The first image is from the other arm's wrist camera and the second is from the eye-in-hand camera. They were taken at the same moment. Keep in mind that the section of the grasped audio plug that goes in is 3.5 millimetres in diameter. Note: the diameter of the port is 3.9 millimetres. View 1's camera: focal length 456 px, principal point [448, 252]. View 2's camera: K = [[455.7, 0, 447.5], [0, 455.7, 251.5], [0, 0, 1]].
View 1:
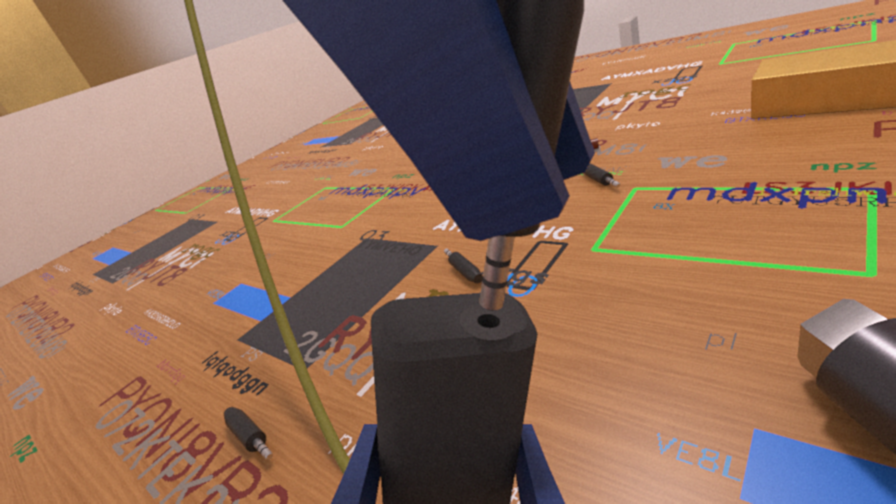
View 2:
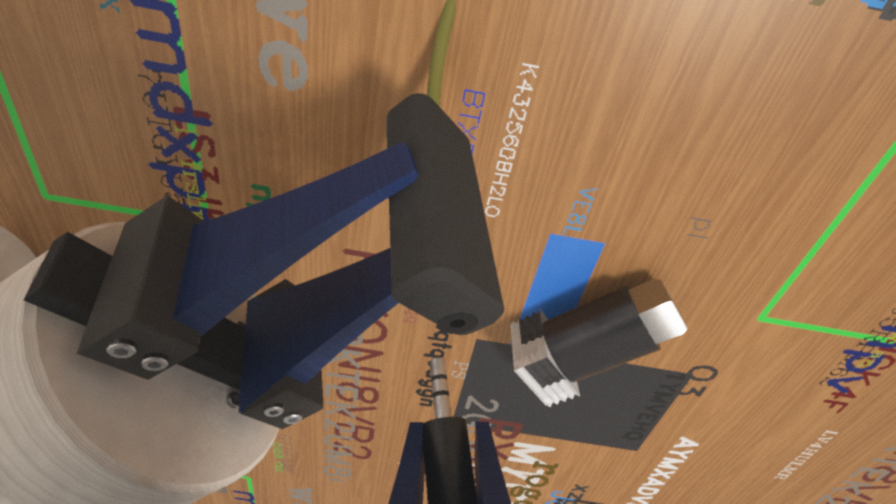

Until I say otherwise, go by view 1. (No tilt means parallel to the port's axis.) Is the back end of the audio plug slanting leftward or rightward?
It slants rightward.
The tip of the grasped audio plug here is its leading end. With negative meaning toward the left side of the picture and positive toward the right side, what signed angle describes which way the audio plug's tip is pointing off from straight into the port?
-3.2°
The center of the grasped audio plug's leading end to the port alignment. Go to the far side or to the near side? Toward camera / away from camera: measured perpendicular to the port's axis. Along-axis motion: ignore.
Far side
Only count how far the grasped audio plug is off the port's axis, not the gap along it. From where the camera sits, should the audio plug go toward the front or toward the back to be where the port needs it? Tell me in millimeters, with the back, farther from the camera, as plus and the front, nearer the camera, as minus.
+5.7 mm
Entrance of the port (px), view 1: [488, 321]
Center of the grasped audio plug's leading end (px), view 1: [490, 305]
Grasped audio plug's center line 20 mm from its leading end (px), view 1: [511, 177]
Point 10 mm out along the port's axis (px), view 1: [493, 269]
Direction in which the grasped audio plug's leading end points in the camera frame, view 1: [-0.08, 0.86, 0.50]
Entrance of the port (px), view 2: [457, 323]
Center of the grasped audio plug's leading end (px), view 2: [437, 358]
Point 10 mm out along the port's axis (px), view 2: [462, 364]
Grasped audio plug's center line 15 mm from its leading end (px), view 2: [444, 428]
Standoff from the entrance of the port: 7.3 mm
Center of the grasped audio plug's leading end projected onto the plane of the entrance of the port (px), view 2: [434, 329]
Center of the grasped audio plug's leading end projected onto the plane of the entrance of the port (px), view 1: [487, 343]
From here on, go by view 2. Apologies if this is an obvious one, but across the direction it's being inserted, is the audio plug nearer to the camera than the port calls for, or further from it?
further
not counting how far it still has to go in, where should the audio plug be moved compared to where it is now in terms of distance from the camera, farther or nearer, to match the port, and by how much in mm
nearer, 1.7 mm
